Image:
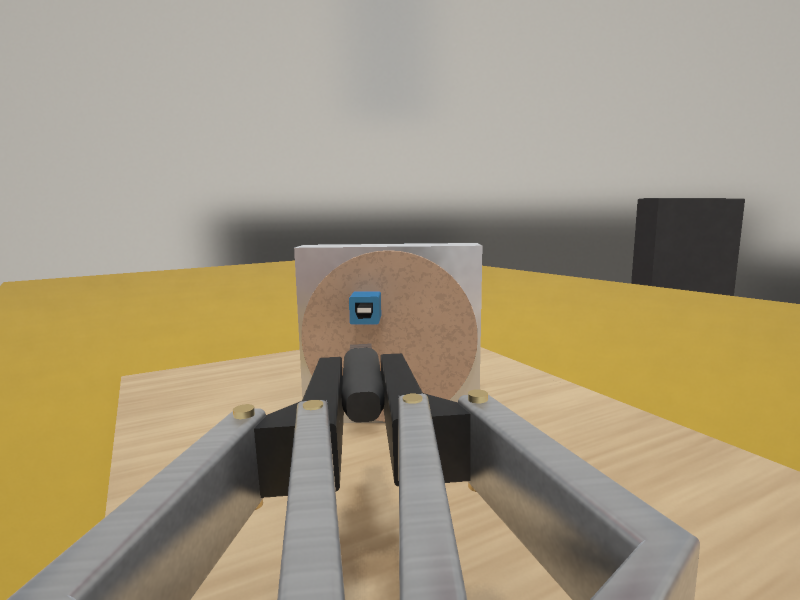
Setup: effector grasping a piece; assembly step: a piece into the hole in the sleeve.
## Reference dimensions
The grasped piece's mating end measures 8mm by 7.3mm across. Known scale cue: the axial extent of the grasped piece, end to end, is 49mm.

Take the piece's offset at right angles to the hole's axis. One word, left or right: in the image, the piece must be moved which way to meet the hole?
left

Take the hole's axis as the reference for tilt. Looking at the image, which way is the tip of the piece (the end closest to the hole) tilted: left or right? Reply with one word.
left

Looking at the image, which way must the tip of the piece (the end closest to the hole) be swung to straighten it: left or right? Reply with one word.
right

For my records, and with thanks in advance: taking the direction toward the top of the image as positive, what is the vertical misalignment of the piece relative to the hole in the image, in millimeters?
-7.2 mm

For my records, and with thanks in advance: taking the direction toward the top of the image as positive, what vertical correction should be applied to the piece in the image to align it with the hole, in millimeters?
+7.2 mm

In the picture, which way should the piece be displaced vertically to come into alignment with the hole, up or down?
Up
